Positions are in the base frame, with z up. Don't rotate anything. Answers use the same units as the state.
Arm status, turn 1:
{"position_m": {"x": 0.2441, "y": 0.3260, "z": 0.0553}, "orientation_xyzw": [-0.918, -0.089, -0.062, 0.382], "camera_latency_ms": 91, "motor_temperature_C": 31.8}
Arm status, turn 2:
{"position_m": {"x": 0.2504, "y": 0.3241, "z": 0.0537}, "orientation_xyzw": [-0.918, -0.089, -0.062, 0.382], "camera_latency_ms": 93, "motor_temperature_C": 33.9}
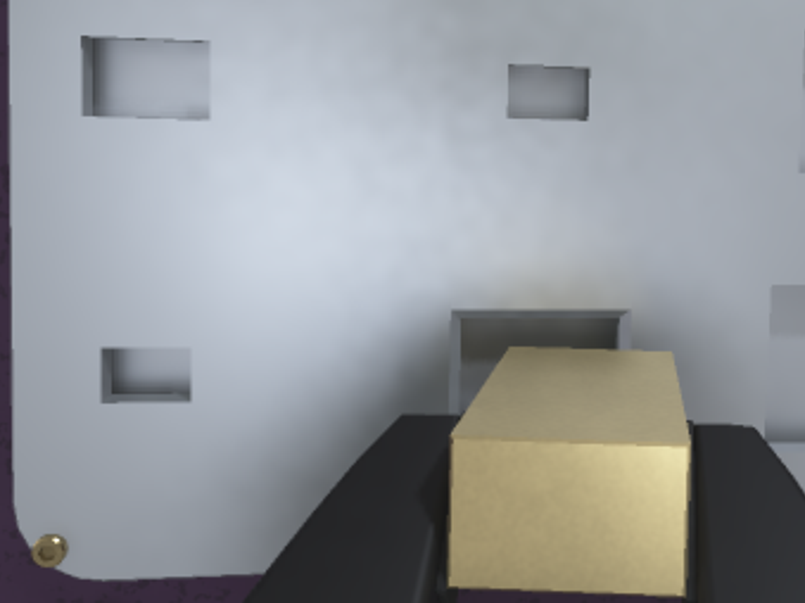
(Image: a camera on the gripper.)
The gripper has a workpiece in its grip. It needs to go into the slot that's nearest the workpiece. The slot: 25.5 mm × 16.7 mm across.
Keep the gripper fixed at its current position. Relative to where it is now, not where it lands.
{"x": 0.0000, "y": 0.0000, "z": 0.0000}
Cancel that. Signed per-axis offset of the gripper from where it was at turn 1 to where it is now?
{"x": 0.0063, "y": -0.0019, "z": -0.0016}
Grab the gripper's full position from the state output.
{"x": 0.2504, "y": 0.3241, "z": 0.0537}
